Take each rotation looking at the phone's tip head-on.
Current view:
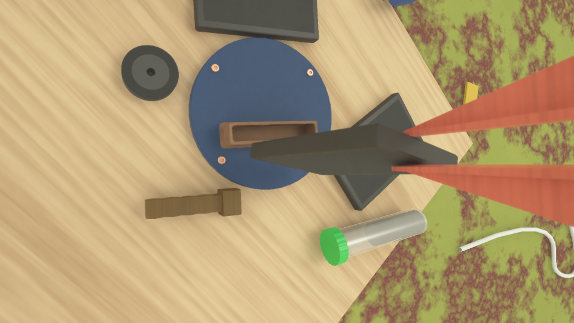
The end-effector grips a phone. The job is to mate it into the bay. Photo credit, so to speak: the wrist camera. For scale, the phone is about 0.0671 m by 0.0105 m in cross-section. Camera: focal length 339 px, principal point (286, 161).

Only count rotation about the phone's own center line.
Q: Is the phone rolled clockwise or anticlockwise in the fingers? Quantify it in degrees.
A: Anticlockwise, 15°
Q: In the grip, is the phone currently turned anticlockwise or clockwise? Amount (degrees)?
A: Anticlockwise, 15°
